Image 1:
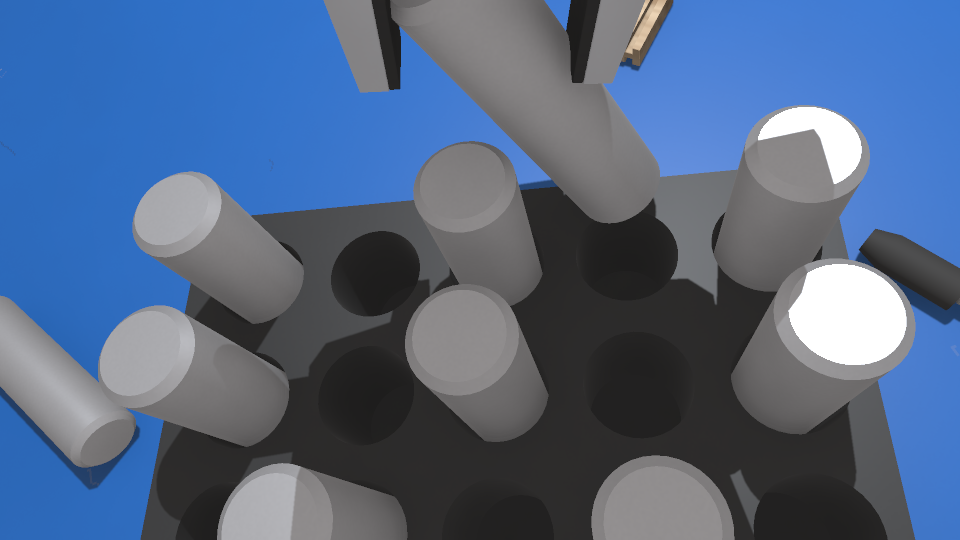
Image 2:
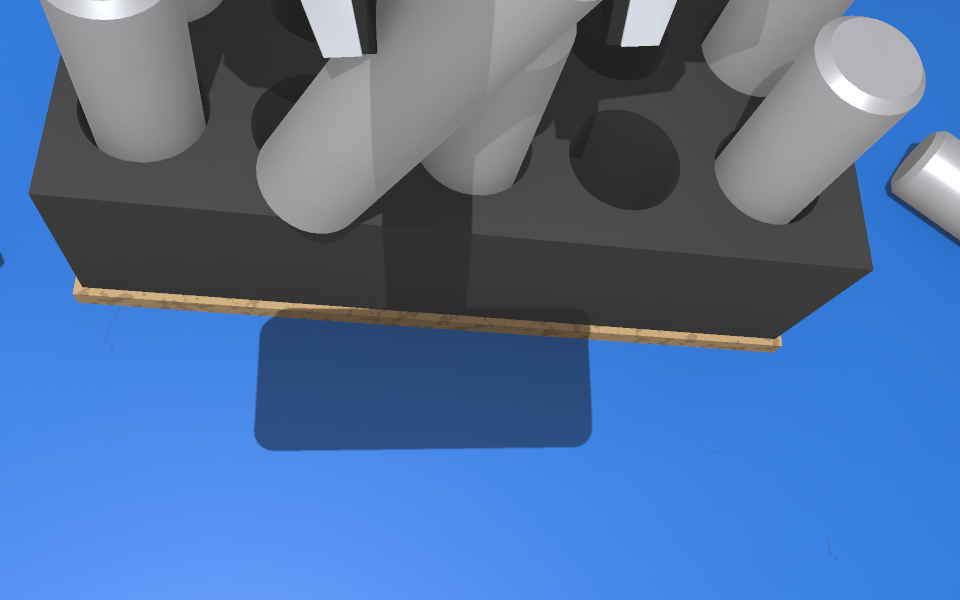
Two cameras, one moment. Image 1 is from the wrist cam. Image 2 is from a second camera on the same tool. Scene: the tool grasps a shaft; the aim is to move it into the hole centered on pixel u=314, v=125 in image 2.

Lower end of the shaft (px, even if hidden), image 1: (620, 187)
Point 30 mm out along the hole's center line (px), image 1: (626, 194)
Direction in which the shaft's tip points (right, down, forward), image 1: [0.55, 0.36, 0.76]
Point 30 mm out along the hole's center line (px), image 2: (316, 30)
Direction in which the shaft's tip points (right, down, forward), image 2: [-0.53, 0.30, 0.79]
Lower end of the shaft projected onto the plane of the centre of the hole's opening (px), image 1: (620, 196)
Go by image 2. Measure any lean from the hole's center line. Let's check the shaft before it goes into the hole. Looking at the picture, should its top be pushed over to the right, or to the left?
Left
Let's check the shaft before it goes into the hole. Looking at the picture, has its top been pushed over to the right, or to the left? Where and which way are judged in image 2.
Right
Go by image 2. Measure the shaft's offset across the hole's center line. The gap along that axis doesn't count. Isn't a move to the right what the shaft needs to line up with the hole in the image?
Yes
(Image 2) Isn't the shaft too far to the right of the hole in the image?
No
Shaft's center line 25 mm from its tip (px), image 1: (578, 137)
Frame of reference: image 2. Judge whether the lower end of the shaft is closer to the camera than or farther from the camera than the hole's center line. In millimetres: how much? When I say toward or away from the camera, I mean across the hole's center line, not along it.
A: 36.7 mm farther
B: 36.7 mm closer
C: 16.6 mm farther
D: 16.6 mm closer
D
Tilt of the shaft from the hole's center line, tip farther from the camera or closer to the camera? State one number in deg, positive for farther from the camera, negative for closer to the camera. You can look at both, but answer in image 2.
3
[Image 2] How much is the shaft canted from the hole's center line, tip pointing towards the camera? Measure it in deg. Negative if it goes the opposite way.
-3
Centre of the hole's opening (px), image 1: (626, 253)
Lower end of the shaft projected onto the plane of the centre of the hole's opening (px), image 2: (308, 196)
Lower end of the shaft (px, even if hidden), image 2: (308, 184)
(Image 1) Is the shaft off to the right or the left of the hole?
It's off to the left.
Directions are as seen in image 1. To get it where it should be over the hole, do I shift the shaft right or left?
right
